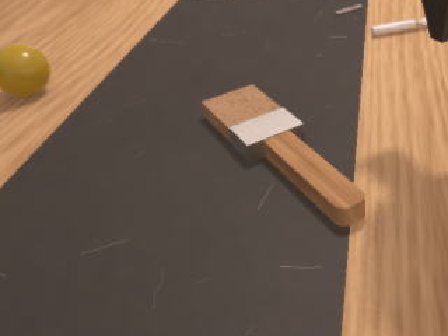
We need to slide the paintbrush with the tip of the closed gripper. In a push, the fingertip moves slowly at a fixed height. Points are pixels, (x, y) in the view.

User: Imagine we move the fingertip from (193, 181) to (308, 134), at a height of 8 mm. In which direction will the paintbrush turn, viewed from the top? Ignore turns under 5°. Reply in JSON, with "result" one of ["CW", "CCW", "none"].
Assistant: {"result": "CCW"}
